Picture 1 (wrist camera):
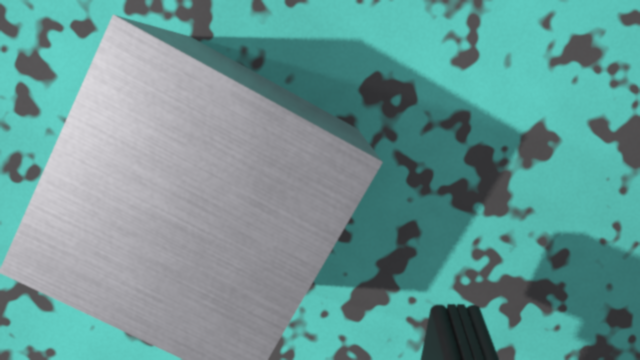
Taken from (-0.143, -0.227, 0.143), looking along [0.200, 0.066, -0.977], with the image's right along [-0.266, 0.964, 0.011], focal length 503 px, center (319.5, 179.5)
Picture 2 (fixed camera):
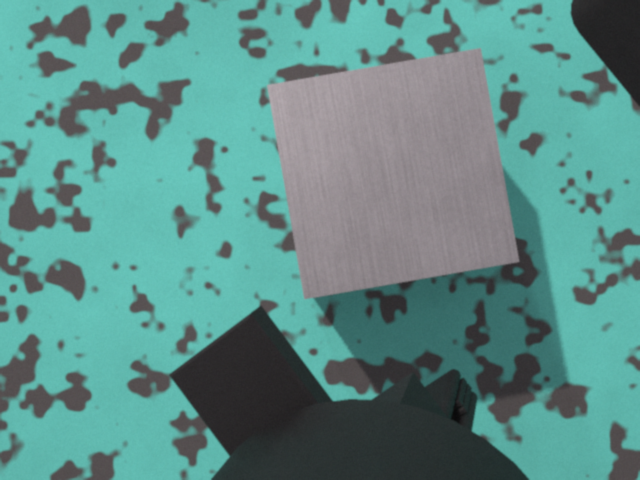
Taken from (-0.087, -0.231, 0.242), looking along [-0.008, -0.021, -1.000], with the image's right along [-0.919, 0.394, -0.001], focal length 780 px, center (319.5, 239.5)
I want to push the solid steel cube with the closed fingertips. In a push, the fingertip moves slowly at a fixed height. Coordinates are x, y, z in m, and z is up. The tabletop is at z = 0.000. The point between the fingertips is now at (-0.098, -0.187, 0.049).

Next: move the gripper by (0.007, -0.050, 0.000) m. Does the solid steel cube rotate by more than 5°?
Yes.

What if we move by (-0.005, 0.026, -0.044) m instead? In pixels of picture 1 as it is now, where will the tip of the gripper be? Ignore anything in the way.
(496, 269)
